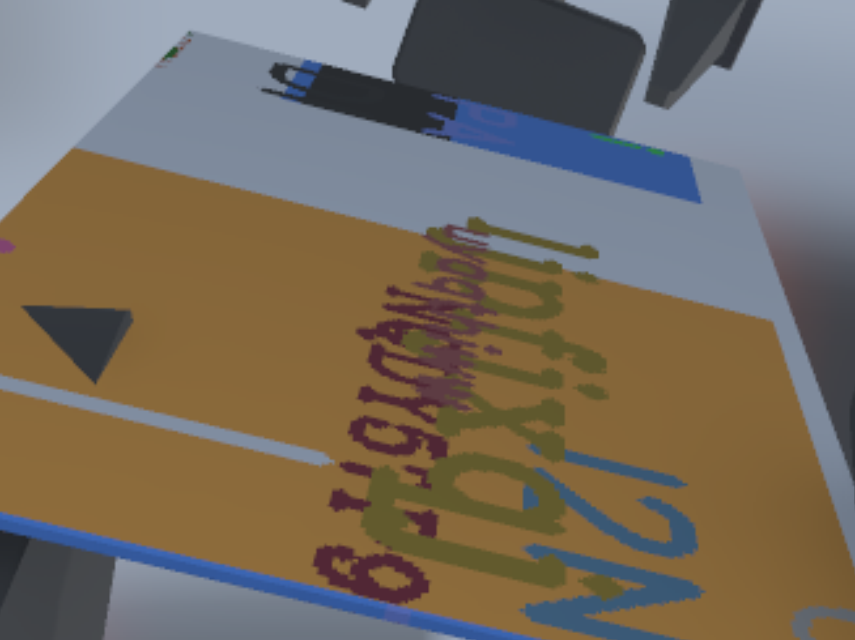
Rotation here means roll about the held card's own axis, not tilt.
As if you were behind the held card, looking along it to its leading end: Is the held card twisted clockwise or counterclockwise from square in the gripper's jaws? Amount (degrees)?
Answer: 12 deg clockwise
